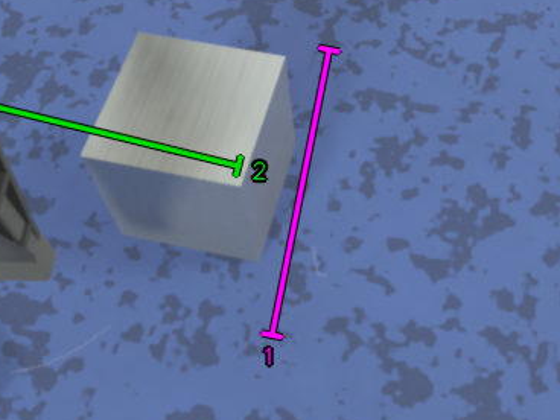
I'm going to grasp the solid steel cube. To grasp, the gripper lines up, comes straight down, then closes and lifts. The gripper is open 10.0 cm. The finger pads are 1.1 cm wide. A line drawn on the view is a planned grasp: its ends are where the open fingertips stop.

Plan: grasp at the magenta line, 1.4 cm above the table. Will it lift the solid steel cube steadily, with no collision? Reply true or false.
false
